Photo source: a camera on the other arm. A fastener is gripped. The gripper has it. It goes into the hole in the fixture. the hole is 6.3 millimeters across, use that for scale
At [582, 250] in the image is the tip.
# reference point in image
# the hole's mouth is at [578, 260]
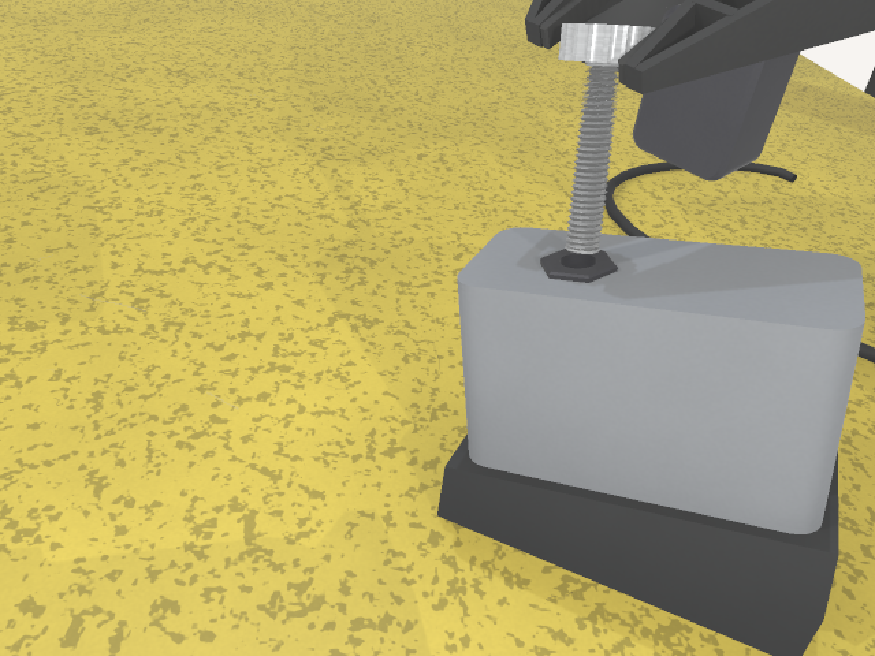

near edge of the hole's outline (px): [577, 268]
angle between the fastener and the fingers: 56 degrees
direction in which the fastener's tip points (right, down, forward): [-0.05, 0.94, 0.35]
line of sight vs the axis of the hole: 67 degrees
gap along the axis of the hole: 1.4 mm
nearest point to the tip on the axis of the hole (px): [578, 253]
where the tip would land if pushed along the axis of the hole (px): [582, 257]

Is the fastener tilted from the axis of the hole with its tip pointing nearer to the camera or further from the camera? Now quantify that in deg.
nearer, 9 degrees

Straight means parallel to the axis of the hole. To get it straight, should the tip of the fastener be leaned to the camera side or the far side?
Lean it 9° to the far side.

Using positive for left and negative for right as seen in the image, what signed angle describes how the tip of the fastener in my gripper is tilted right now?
6°

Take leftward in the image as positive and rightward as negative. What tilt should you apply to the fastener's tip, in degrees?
-6°
